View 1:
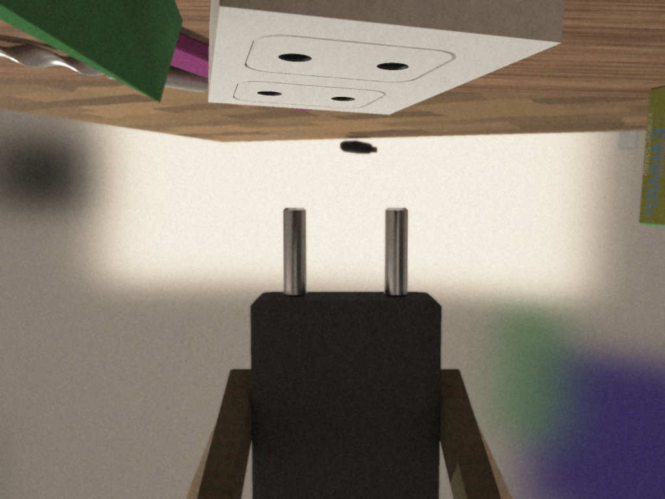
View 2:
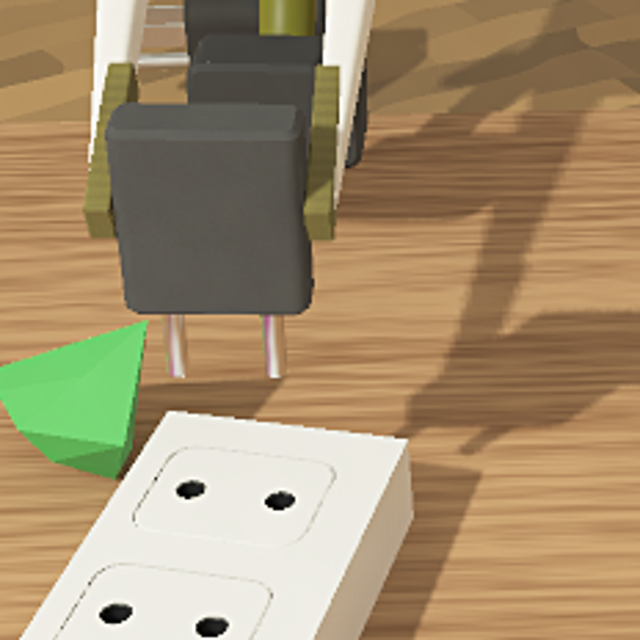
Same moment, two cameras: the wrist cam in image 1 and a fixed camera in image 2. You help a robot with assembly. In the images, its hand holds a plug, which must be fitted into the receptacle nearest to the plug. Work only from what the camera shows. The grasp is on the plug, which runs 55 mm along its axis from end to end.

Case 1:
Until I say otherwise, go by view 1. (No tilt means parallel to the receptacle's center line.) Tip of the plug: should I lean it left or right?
Right.

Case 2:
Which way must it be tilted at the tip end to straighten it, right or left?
right

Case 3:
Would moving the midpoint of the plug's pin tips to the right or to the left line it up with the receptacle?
left

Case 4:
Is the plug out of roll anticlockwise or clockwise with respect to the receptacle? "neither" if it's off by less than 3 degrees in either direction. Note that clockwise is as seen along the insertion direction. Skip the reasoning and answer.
anticlockwise

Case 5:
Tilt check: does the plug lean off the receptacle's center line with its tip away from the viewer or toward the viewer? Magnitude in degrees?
away, 1 degree

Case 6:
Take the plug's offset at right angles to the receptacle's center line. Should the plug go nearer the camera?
No

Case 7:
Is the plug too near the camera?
Yes
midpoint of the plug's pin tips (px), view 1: (345, 207)
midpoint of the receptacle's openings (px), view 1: (344, 62)
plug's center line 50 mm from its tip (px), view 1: (345, 468)
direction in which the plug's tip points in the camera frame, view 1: [0.00, -1.00, -0.07]
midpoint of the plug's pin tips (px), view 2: (227, 372)
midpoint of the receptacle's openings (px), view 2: (235, 495)
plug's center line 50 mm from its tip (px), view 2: (207, 142)
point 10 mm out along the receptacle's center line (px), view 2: (229, 455)
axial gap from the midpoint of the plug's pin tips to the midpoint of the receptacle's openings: 27 mm
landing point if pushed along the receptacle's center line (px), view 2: (242, 483)
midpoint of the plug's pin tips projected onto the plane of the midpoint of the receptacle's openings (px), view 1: (350, 57)

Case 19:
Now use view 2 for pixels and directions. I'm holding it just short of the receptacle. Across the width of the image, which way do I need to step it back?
To the left.

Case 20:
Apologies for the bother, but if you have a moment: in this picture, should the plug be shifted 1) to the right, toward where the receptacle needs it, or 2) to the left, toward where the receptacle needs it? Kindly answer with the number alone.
2

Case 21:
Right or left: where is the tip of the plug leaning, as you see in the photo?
left

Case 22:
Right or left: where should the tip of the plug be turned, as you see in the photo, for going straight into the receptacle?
right
